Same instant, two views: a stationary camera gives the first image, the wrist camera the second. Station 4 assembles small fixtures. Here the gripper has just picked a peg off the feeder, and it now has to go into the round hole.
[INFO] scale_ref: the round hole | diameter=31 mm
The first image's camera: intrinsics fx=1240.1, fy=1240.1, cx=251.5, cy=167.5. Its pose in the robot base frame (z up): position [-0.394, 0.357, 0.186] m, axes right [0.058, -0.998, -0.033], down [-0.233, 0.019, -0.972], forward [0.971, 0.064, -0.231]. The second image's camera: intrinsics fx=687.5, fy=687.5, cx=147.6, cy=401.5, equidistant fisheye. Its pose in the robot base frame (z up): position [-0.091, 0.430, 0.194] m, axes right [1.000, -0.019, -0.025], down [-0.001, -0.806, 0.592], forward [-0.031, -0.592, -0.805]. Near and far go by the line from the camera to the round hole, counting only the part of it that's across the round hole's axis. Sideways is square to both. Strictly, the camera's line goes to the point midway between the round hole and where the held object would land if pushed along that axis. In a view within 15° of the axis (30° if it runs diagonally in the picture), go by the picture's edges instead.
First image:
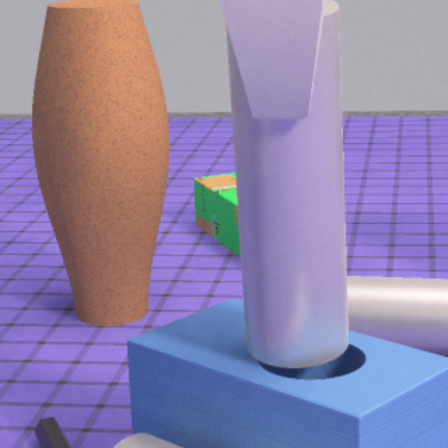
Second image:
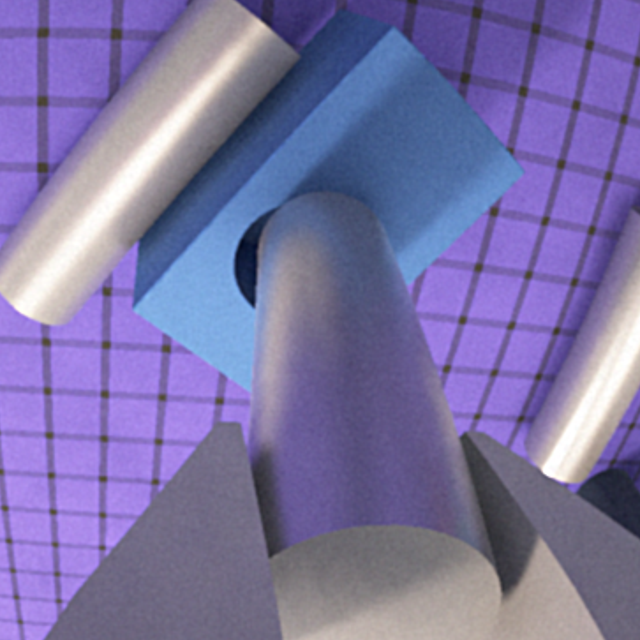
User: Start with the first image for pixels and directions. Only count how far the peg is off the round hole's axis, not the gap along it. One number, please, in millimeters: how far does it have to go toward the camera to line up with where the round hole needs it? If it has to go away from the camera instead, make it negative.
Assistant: +4.9 mm

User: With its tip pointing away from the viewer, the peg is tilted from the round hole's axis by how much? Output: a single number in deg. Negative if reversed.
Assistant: +8
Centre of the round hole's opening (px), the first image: (312, 358)
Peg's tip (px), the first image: (297, 341)
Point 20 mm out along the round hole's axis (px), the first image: (310, 292)
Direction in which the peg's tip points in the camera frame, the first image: [0.05, 0.93, 0.36]
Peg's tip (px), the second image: (324, 254)
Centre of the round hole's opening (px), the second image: (299, 264)
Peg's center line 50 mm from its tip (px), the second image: (342, 374)
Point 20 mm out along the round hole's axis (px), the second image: (315, 305)
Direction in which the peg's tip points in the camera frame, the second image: [0.16, -0.58, 0.80]
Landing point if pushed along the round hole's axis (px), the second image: (321, 248)
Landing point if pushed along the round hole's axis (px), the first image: (297, 352)
